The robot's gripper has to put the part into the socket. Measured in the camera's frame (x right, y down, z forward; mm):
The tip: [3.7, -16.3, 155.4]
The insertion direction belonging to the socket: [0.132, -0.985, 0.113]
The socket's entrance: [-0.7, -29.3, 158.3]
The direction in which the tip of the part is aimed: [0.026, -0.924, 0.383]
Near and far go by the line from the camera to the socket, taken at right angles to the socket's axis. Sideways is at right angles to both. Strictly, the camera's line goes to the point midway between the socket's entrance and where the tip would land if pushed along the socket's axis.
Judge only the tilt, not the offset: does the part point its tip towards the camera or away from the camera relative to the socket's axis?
Away

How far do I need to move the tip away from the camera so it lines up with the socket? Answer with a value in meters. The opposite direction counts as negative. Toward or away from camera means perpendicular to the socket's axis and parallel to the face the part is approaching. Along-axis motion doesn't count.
0.0017

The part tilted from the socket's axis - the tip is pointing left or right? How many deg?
Left, 5°

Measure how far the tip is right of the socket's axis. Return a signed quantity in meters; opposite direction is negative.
0.0061
